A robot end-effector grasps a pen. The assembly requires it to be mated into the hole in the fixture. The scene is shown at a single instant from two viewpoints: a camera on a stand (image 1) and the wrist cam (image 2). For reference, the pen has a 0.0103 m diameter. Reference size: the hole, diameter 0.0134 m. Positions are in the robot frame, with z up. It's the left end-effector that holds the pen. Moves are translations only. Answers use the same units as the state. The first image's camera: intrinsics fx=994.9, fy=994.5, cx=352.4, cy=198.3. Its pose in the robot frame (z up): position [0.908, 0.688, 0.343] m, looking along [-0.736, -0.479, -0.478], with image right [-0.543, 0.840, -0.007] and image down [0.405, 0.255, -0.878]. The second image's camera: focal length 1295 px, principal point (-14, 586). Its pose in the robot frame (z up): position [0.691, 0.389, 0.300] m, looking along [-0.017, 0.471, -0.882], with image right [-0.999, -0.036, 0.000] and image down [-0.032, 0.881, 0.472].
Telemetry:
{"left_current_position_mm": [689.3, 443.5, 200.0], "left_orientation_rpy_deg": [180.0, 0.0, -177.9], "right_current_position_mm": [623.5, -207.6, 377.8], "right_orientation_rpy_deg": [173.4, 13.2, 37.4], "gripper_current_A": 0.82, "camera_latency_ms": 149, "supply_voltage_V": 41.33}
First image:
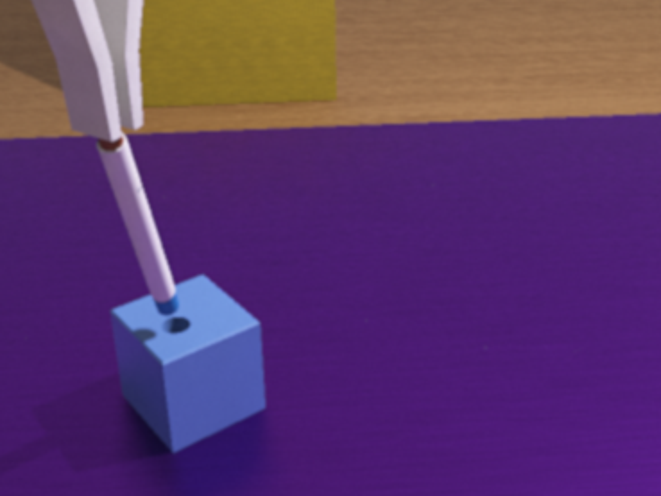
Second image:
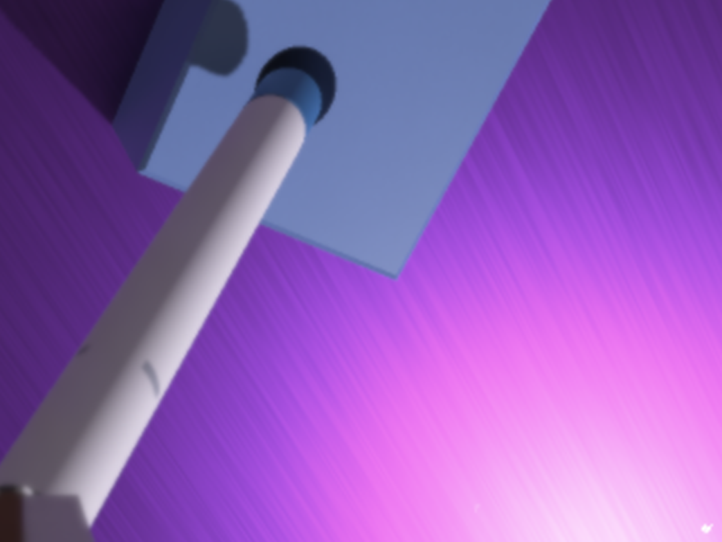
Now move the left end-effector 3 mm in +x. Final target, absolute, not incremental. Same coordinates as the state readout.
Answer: [692.3, 443.5, 200.0]

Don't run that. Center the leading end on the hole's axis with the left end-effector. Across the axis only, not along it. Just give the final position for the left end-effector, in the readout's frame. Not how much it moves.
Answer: [685.7, 443.4, 200.0]
